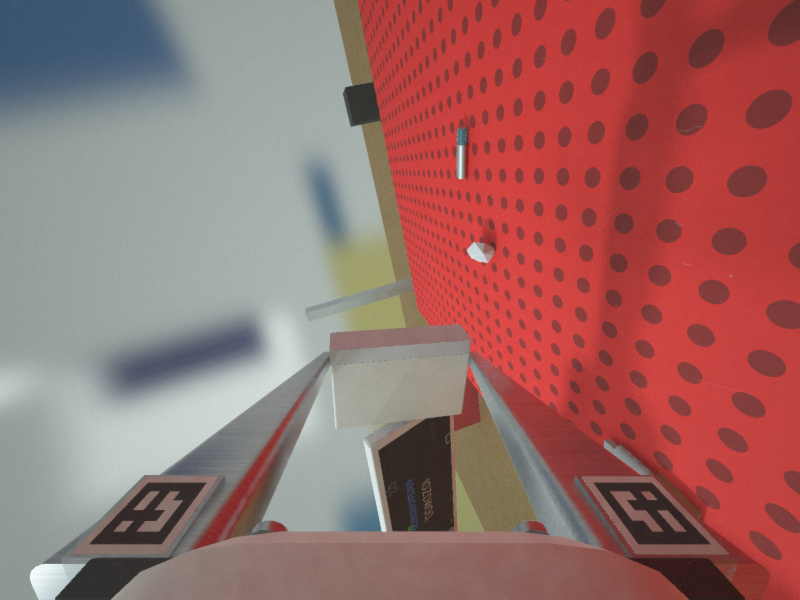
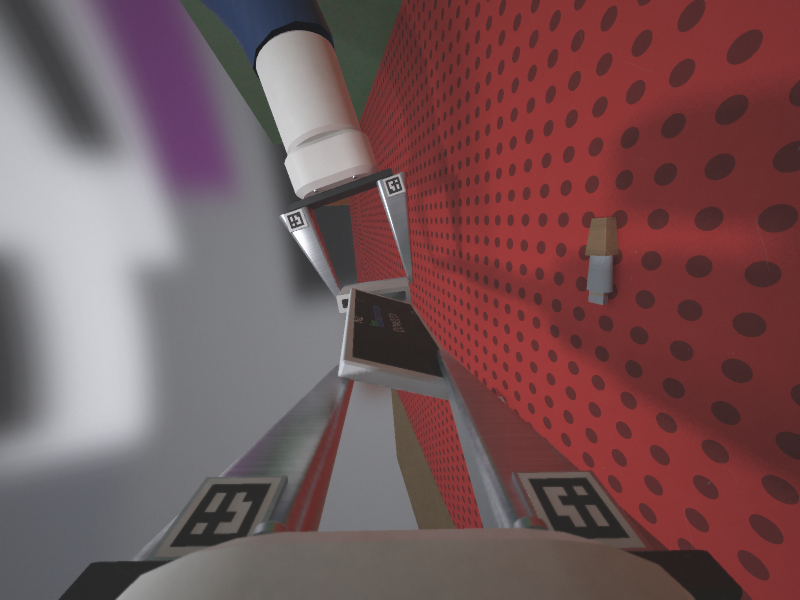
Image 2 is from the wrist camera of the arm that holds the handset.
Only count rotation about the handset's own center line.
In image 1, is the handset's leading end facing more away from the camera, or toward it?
Toward
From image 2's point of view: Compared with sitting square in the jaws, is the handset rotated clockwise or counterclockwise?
Clockwise
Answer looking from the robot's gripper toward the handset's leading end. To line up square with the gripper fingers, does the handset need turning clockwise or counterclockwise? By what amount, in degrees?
18° counterclockwise
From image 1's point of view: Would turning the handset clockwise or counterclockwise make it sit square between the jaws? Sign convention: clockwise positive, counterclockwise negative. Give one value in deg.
18
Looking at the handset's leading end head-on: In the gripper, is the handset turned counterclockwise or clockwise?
Counterclockwise
